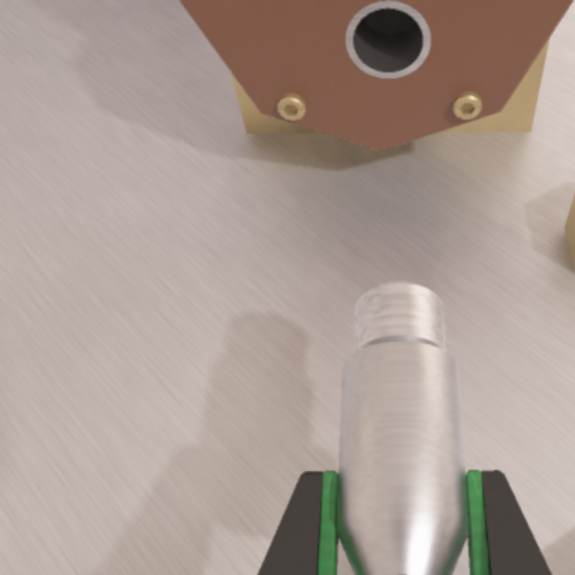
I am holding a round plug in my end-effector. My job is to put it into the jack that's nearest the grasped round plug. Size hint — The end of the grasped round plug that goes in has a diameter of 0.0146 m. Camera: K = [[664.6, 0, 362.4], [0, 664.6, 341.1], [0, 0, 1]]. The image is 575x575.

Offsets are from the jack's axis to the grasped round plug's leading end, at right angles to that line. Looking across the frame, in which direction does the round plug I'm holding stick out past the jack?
To the right.

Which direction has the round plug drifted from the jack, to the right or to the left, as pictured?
It has drifted to the right.

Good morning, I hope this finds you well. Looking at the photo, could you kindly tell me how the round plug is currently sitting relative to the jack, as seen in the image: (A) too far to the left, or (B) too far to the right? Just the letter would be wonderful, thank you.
B

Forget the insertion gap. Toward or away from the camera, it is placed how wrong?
Too far away from the camera

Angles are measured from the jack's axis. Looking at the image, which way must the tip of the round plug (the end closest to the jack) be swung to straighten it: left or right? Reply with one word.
right
